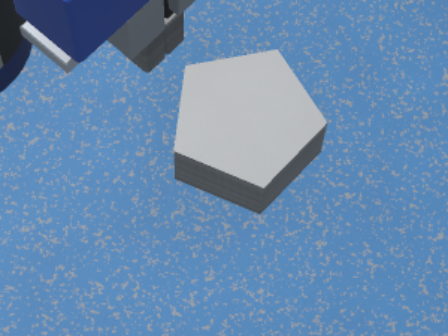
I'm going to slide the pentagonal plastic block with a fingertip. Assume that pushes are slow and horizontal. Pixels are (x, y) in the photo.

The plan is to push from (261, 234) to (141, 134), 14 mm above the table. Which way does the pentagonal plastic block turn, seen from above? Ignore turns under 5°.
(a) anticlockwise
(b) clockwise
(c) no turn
b
